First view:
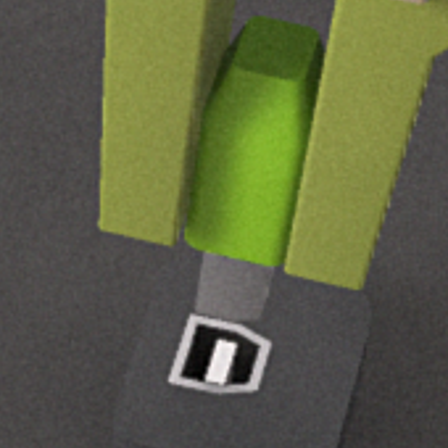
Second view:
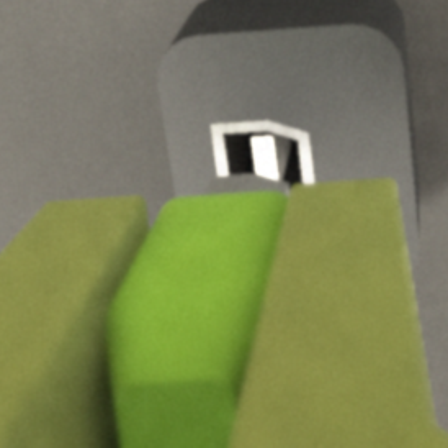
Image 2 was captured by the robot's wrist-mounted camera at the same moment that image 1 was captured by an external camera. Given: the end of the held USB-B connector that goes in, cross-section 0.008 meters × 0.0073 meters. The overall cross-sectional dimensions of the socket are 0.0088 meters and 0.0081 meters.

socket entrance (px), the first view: (221, 357)
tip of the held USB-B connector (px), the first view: (233, 297)
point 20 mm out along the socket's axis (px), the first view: (235, 239)
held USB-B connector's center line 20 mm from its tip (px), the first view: (256, 162)
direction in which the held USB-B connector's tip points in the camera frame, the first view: [-0.06, 0.61, 0.79]
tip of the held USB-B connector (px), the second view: (254, 211)
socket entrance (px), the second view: (264, 168)
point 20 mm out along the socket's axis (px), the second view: (232, 274)
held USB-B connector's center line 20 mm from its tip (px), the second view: (220, 320)
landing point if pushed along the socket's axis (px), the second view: (268, 163)
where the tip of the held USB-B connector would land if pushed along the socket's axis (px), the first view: (226, 355)
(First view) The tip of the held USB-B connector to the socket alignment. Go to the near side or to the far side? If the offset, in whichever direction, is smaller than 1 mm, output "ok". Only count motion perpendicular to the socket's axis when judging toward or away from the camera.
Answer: ok
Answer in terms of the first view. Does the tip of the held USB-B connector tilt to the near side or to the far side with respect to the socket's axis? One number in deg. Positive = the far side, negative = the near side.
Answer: -4.9
